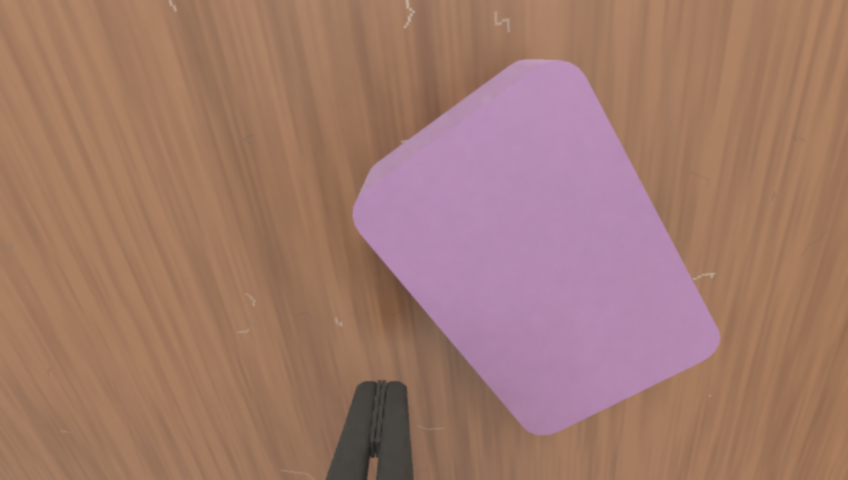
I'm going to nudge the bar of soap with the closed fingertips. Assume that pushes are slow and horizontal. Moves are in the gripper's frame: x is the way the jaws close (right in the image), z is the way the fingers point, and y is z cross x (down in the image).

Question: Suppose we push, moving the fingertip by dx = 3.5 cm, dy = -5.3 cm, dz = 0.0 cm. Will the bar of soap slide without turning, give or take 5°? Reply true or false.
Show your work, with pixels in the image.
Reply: The push goes from (382, 387) to (540, 196).
In the image, it goes mostly up.
The center of mass is at (535, 260). Projected to the push's height, it's at (538, 265).
The push's line passes left of the center of mass.
Pushing up, left of the center of mass, turns it clockwise.
Answer: false

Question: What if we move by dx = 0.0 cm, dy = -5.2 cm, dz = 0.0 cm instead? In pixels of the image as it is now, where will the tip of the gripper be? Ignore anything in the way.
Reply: (374, 199)
